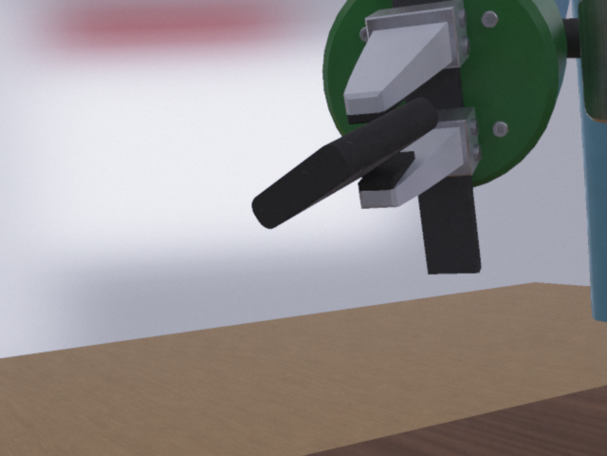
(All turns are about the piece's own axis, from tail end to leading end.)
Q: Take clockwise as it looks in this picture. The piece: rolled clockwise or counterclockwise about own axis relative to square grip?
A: counterclockwise
